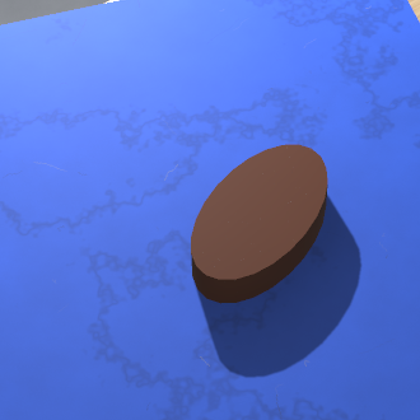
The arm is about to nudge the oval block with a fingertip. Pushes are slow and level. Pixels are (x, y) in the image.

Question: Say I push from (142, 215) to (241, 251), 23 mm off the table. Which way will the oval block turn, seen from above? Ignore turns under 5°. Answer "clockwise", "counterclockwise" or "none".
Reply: counterclockwise
